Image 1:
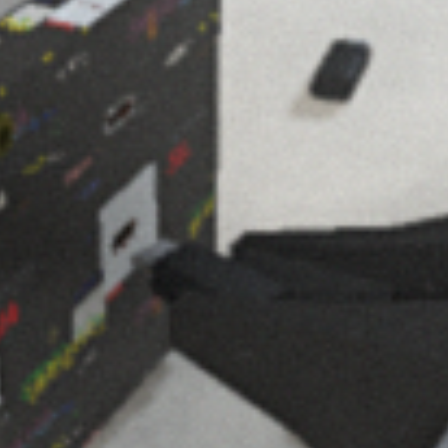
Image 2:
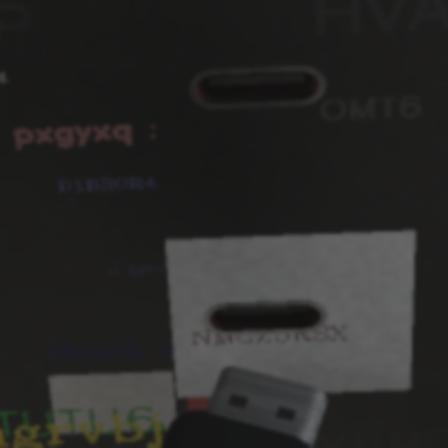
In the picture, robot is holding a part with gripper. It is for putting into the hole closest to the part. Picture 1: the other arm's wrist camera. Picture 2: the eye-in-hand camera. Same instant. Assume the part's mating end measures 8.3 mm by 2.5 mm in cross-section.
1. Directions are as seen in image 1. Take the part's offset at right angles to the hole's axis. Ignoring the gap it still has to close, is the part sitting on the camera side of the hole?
No

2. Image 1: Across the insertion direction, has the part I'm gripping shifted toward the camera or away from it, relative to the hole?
It has shifted away from the camera.

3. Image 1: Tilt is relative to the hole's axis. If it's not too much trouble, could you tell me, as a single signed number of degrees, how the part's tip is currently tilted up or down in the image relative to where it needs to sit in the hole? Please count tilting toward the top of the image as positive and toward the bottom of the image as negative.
+9°

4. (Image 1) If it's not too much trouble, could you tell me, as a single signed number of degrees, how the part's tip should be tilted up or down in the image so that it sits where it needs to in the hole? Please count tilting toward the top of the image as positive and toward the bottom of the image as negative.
-9°

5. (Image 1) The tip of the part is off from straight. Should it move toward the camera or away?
toward

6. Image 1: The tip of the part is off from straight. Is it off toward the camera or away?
away
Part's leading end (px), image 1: (146, 252)
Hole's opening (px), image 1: (123, 234)
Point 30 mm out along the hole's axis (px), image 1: (284, 281)
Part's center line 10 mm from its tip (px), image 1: (186, 274)
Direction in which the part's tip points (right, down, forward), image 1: [-0.61, -0.40, 0.68]
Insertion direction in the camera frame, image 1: [-0.84, -0.28, 0.47]
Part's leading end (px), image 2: (274, 385)
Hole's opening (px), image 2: (265, 317)
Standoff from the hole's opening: 4 mm
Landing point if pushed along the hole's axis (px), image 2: (271, 341)
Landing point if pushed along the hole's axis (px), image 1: (125, 246)

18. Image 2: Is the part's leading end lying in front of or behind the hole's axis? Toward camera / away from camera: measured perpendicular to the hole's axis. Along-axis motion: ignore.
Behind

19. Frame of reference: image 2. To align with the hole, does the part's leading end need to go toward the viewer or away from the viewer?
Toward

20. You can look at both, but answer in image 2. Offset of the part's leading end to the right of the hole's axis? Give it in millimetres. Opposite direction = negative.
0

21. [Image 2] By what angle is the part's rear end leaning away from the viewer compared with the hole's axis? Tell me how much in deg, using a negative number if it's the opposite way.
-3

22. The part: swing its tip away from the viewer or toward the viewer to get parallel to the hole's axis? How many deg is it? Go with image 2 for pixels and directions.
Toward, 3°
